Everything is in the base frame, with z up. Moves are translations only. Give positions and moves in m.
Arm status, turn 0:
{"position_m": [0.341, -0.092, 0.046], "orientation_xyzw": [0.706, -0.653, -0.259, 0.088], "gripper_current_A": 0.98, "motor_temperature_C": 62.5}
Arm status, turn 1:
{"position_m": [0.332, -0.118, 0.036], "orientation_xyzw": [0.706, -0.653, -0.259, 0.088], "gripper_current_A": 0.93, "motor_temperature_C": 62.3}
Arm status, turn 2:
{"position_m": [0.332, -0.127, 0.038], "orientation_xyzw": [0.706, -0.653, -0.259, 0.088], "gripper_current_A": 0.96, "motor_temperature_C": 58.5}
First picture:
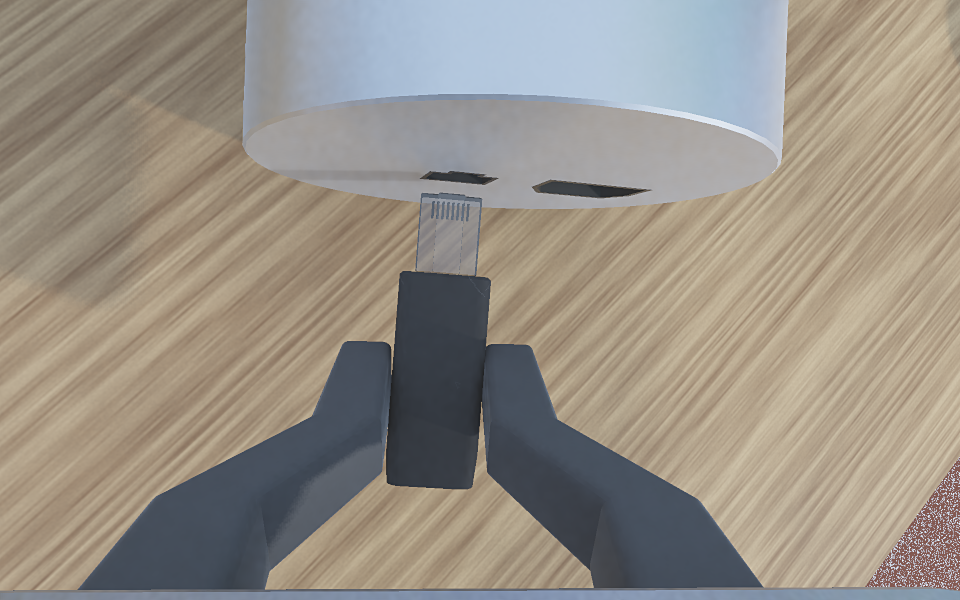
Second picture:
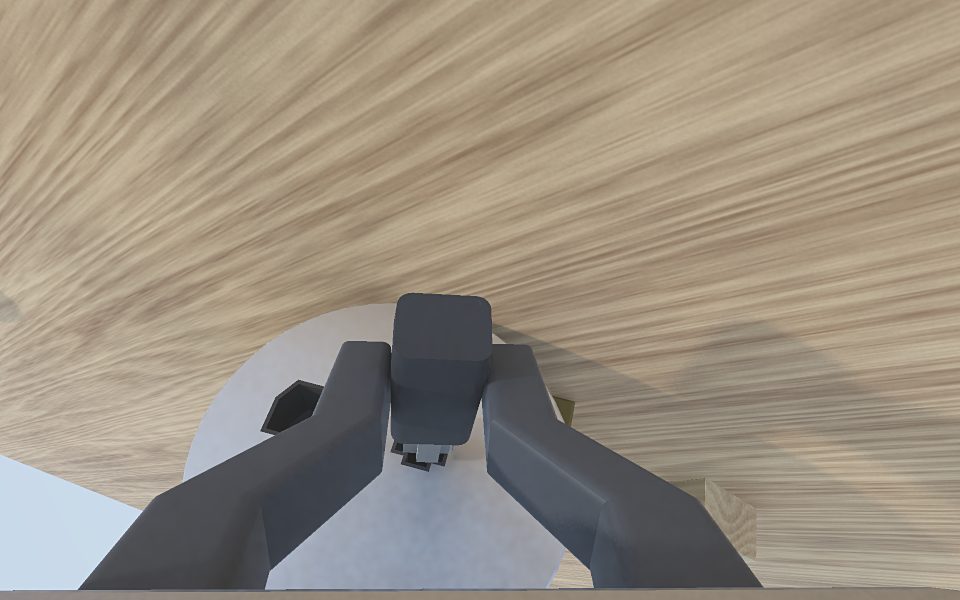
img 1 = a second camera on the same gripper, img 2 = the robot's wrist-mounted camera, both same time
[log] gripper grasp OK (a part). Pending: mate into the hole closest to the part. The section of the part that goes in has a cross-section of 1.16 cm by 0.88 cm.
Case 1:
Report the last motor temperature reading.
58.5 C
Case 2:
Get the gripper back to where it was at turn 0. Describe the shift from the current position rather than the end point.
[0.009, 0.035, 0.008]
